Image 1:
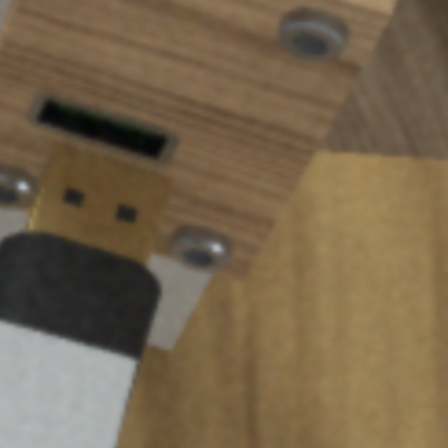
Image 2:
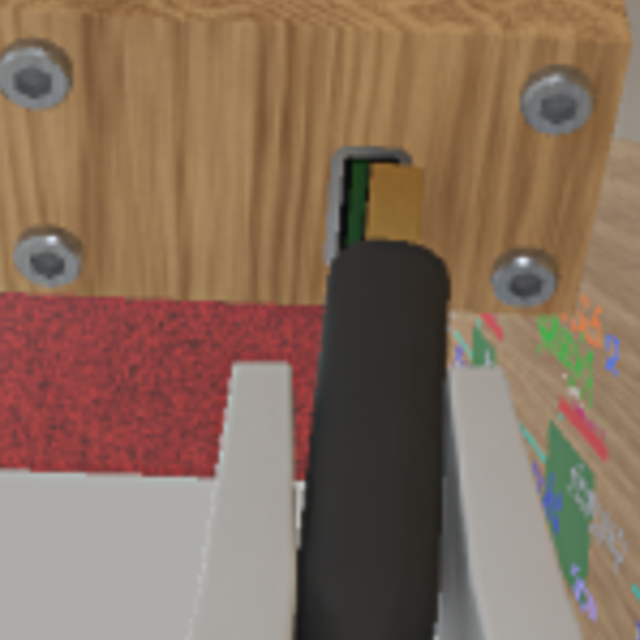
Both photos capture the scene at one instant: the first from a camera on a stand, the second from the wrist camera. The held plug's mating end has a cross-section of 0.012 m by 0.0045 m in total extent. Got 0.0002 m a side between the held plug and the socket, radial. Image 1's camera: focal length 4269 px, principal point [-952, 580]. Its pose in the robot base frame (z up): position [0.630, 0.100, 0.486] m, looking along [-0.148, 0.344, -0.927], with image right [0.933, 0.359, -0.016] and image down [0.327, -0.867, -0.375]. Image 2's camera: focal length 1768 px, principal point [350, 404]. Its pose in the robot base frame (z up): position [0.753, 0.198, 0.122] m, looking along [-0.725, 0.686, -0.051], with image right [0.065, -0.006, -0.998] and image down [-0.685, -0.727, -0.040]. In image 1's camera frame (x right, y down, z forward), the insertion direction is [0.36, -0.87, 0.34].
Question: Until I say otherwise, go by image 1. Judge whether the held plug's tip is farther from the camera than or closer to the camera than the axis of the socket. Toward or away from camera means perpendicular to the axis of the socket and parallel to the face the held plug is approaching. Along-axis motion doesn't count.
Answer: farther

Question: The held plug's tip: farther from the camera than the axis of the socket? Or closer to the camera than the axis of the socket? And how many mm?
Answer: farther, 2.2 mm

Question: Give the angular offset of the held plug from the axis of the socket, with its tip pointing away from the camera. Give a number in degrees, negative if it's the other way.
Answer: 4

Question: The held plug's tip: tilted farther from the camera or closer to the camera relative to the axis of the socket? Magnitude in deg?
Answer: farther, 4°
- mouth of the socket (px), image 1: [102, 129]
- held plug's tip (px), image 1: [109, 170]
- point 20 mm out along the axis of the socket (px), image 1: [45, 299]
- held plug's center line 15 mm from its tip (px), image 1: [70, 294]
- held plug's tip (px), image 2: [392, 216]
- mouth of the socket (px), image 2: [367, 210]
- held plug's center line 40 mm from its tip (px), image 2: [366, 571]
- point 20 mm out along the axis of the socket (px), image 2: [370, 369]
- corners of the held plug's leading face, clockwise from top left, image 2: [372, 160], [424, 165], [411, 270], [362, 265]
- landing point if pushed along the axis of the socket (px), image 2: [391, 194]
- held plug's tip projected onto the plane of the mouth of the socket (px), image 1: [117, 145]

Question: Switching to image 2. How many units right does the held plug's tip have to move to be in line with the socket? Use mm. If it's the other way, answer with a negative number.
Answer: -2.2

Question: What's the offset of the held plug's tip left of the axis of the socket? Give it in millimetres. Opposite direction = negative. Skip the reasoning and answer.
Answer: -2.2
